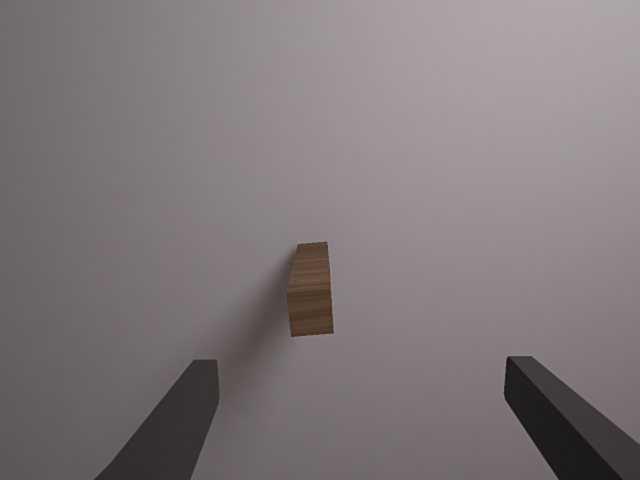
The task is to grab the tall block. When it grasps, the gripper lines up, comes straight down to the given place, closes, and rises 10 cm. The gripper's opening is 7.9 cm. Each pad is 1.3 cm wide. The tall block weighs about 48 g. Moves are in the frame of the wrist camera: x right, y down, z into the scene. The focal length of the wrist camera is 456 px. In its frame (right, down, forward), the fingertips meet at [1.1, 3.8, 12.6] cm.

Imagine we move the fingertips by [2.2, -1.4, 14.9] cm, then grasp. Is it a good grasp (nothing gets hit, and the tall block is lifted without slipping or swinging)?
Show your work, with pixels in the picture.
Open fingertips: [309, 279] and [441, 278]
Their height above the table: 10.2 cm
Way in: a finger hits the tall block at [300, 300].
Answer: No.

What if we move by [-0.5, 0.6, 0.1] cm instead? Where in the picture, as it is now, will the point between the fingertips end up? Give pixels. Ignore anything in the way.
[343, 399]

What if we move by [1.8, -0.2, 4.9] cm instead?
[396, 332]

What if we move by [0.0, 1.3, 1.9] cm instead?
[355, 400]

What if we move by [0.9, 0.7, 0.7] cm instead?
[390, 396]
